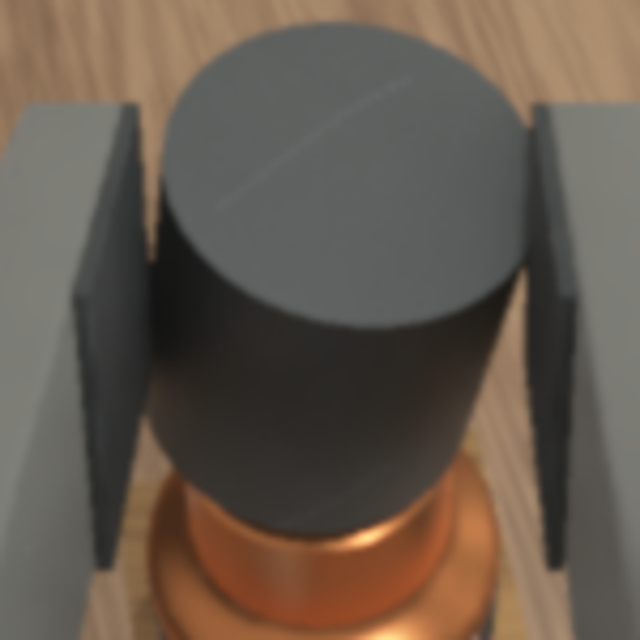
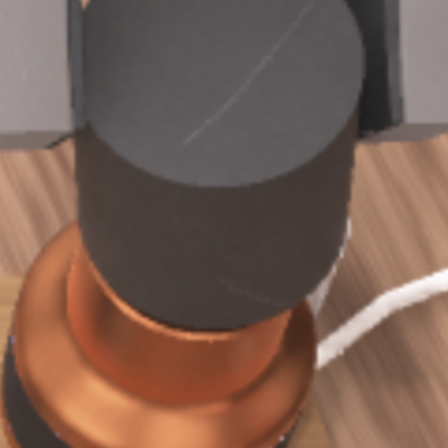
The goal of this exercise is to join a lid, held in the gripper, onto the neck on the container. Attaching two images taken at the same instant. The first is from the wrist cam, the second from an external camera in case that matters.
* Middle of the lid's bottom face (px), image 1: (306, 387)
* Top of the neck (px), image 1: (316, 424)
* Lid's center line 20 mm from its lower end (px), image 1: (336, 251)
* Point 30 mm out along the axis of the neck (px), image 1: (304, 223)
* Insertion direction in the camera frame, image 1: [0.00, 0.58, 0.81]
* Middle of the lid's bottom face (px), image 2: (211, 209)
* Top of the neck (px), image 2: (196, 237)
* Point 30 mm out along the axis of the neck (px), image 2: (243, 90)
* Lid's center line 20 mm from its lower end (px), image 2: (214, 114)
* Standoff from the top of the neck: 6 mm
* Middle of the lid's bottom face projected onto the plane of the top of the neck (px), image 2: (202, 237)
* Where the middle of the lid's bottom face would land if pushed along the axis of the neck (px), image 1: (309, 423)
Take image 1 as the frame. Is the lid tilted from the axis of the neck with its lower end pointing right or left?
Left
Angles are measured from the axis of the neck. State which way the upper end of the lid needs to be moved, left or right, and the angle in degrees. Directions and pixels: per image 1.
Left, 9 degrees
